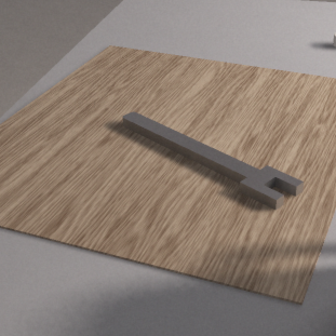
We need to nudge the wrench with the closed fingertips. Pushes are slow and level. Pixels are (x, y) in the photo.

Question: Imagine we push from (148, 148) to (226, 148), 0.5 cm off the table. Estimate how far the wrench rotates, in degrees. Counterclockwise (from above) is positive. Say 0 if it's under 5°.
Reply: -24
